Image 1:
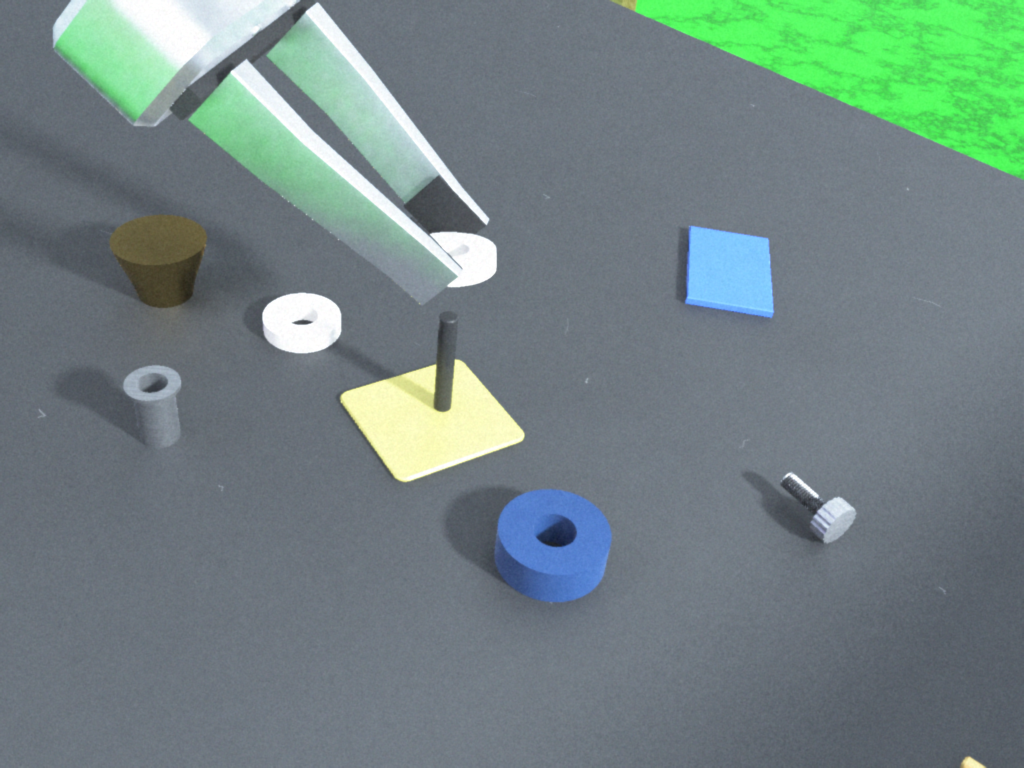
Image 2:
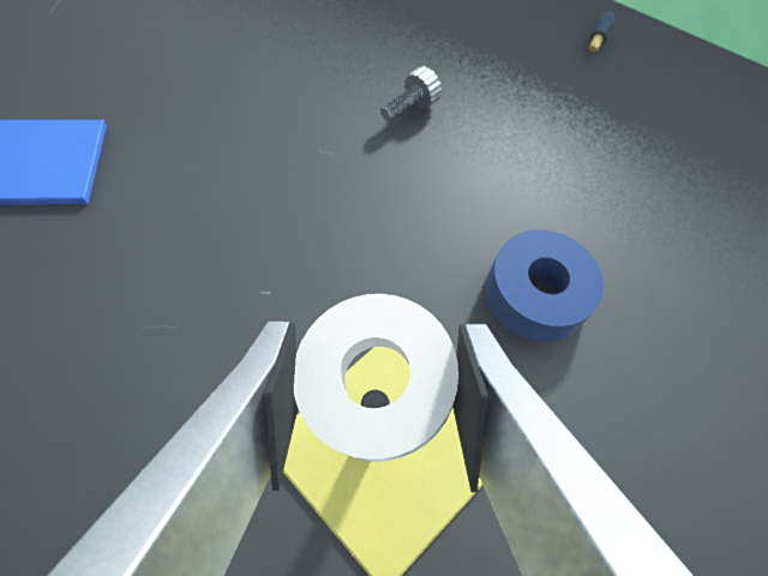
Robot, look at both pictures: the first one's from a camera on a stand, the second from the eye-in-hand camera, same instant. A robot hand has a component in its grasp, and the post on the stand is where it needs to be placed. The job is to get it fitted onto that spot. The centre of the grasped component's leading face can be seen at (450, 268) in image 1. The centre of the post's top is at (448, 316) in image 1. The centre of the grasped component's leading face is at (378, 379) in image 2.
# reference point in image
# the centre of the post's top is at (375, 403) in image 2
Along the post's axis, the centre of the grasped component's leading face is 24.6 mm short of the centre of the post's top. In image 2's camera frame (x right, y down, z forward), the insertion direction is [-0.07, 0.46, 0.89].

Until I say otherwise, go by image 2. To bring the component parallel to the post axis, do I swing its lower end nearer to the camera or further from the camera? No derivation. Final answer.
nearer
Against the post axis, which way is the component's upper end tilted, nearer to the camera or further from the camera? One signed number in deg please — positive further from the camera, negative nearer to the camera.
-8
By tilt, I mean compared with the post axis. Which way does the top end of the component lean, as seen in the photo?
Left
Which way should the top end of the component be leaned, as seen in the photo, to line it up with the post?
Right
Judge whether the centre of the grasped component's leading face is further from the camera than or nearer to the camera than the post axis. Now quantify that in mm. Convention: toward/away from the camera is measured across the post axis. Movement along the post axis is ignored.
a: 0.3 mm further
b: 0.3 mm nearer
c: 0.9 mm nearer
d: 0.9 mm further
c
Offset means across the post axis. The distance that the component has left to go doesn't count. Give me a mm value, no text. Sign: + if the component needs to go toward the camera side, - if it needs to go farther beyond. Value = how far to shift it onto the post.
-0.9
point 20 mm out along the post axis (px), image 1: (451, 278)
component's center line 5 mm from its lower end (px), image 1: (450, 257)
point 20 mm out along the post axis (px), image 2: (379, 382)
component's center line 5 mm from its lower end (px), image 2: (376, 375)
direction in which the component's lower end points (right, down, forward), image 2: [0.09, 0.36, 0.93]
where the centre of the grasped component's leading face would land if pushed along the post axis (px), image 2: (373, 406)
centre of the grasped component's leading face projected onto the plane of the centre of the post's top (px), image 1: (447, 315)
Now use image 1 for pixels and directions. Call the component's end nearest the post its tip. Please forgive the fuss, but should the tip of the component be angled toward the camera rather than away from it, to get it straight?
No
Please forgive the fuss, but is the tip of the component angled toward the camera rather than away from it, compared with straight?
Yes
